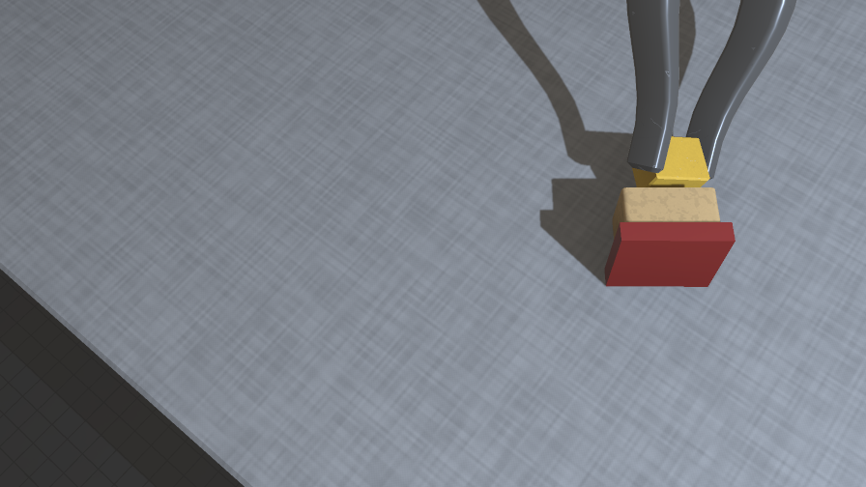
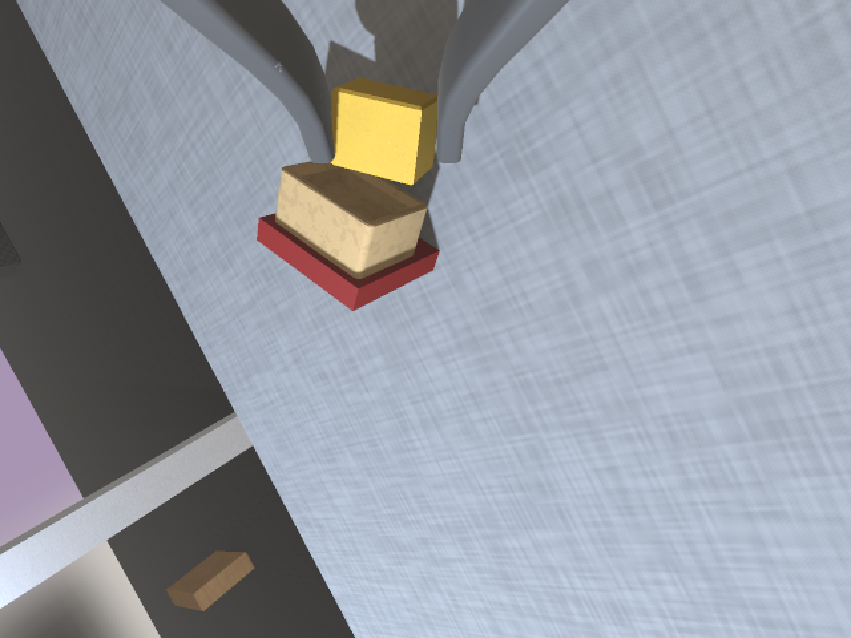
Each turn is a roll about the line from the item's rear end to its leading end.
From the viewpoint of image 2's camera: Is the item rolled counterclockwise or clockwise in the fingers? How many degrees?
Clockwise, 20 degrees
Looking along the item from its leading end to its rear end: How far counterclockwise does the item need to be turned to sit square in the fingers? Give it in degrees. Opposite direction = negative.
-20
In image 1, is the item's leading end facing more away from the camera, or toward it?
Toward
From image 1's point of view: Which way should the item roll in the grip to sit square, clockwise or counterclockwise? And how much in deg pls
Clockwise, 20 degrees
